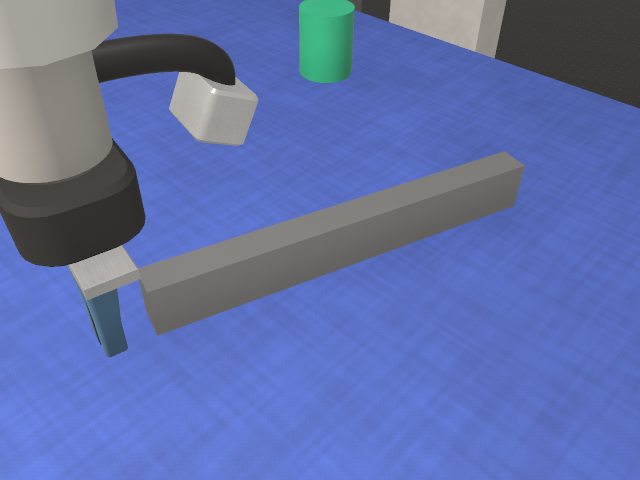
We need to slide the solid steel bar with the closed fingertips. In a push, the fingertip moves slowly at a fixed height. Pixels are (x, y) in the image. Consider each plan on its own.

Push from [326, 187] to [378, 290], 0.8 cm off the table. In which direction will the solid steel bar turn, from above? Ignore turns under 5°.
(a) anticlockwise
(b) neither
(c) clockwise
c

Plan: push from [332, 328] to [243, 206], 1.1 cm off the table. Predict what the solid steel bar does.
It slides, and turns clockwise by about 35° (seen from above).

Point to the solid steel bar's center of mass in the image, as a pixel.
[350, 233]

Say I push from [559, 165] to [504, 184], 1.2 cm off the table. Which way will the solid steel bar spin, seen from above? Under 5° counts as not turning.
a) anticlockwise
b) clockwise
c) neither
c

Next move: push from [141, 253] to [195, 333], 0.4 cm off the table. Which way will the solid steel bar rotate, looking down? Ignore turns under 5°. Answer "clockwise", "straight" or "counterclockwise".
counterclockwise

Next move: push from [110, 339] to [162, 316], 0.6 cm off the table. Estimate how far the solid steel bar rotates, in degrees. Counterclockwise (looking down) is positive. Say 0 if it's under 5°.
0

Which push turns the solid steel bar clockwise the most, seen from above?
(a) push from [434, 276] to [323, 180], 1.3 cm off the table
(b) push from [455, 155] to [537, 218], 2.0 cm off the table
(b)
